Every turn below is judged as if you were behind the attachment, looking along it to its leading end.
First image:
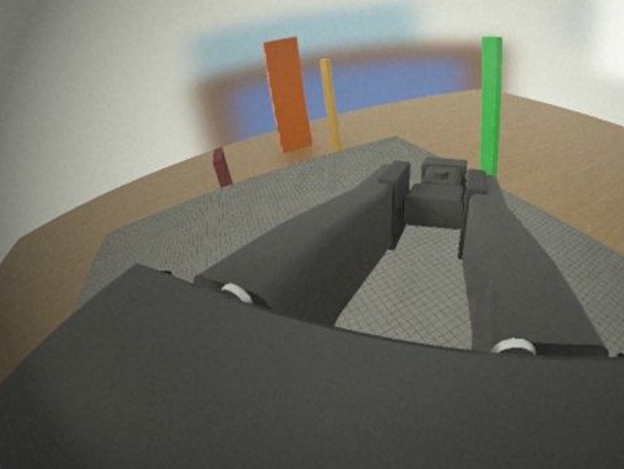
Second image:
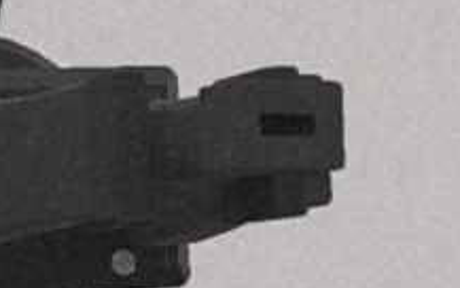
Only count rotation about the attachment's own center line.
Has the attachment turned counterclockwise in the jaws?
yes
